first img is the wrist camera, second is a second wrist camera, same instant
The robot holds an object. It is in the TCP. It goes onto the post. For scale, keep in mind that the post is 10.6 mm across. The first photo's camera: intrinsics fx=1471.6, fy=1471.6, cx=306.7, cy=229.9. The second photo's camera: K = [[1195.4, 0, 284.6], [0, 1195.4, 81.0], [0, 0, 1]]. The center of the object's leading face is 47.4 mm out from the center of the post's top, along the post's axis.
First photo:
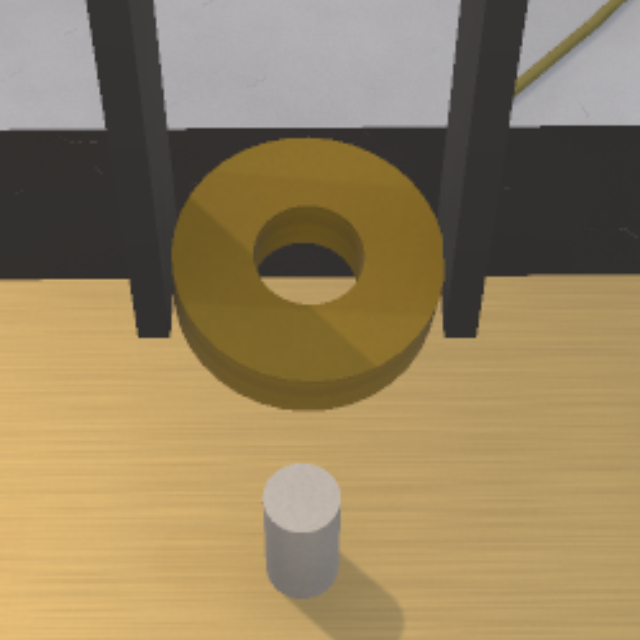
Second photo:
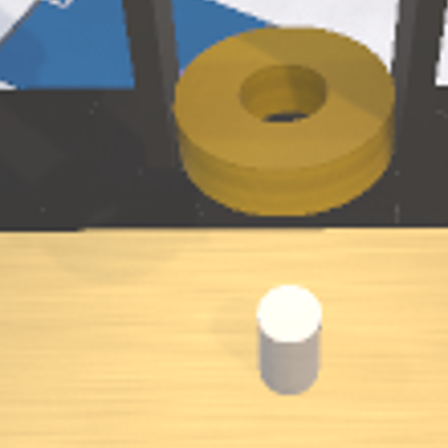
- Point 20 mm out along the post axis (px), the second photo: [289, 250]
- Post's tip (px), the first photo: [301, 497]
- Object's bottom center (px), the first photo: [304, 289]
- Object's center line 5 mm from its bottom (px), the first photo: [307, 269]
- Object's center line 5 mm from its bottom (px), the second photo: [285, 112]
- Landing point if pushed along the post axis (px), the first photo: [305, 500]
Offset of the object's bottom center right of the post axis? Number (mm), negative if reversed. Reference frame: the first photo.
0
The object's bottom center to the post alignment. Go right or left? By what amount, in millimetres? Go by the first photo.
0 mm
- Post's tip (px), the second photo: [289, 313]
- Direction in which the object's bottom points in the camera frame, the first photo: [-0.05, 0.47, 0.88]
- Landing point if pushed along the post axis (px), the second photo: [286, 310]
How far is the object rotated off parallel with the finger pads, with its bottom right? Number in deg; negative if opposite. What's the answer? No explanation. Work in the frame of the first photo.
-3.0
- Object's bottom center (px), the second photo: [286, 140]
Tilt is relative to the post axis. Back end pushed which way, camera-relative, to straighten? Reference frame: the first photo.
Away from the camera.
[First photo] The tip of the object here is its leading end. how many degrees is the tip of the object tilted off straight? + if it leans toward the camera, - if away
-11.0°
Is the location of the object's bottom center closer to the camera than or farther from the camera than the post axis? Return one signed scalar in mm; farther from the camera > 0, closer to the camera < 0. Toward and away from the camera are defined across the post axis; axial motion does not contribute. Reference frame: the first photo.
0
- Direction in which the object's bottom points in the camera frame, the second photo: [0.05, 0.77, 0.64]
